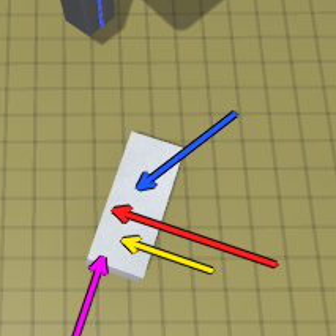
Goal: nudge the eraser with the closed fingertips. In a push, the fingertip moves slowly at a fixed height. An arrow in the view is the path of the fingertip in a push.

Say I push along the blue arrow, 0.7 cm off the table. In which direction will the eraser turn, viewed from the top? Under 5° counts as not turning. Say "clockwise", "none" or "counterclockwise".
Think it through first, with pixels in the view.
The push goes from (234, 114) to (139, 187).
In the view, it goes mostly left.
The center of mass is at (134, 206).
The push's line passes above the center of mass.
Pushing left, above the center of mass, turns it counterclockwise.
Answer: counterclockwise
